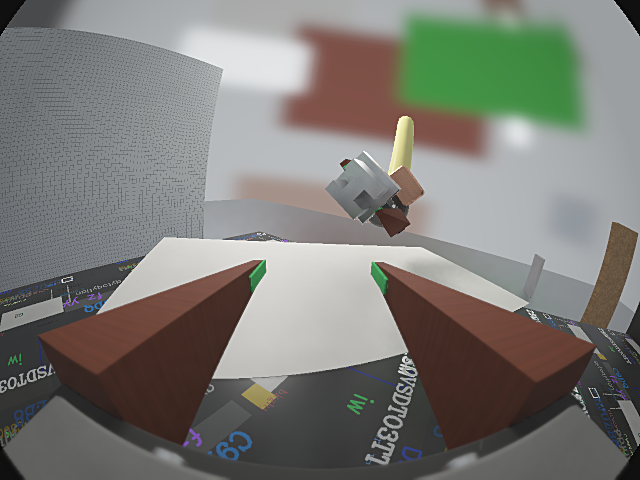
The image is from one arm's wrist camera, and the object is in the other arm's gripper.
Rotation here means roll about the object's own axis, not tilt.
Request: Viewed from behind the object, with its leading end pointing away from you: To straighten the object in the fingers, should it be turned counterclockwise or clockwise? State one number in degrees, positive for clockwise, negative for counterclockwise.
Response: -6
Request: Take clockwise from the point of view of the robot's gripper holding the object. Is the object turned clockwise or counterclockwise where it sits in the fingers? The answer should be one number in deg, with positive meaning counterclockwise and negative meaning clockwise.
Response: -6
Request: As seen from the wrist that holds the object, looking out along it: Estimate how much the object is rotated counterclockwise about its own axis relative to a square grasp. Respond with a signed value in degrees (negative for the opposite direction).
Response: -6
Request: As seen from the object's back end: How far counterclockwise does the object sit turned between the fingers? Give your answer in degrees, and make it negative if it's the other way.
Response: -6
